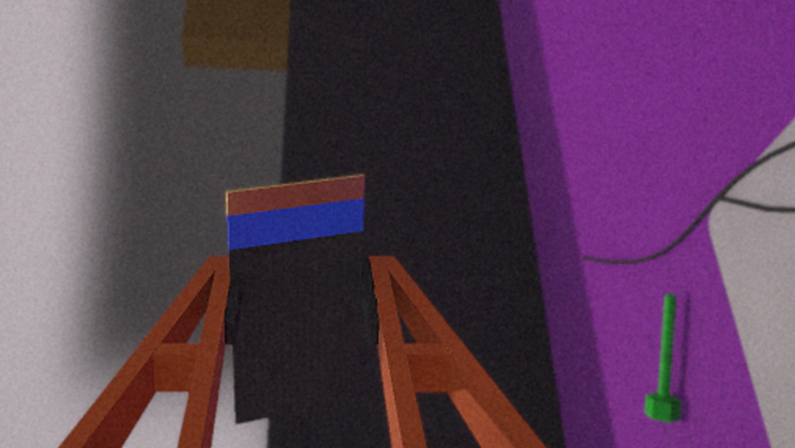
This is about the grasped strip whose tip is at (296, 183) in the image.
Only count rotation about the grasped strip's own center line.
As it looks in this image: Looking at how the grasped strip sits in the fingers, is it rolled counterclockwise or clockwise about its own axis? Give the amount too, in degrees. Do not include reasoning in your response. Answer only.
Counterclockwise, 17.2°
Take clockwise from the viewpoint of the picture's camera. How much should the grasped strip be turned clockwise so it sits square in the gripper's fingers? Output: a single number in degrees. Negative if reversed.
17.2
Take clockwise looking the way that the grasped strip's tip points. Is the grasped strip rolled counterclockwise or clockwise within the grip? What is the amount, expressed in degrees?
Clockwise, 17.2°
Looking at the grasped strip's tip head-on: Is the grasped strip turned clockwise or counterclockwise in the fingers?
Counterclockwise
